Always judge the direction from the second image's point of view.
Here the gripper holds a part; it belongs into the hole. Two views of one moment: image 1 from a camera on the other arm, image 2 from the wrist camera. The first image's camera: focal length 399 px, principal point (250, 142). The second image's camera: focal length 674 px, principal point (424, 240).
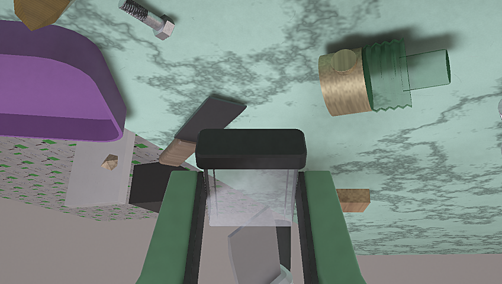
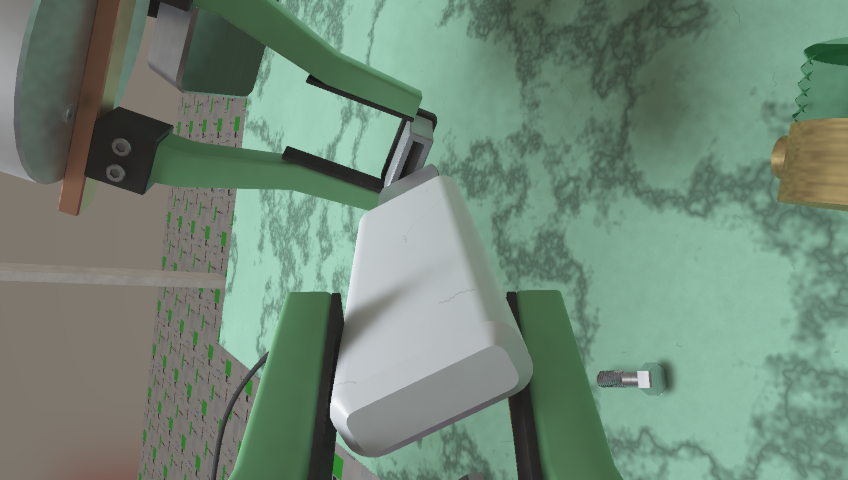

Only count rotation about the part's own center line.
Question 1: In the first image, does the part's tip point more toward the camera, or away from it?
toward
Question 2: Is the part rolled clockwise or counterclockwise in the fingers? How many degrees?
counterclockwise, 27°
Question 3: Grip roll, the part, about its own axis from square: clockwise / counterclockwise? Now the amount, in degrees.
counterclockwise, 27°
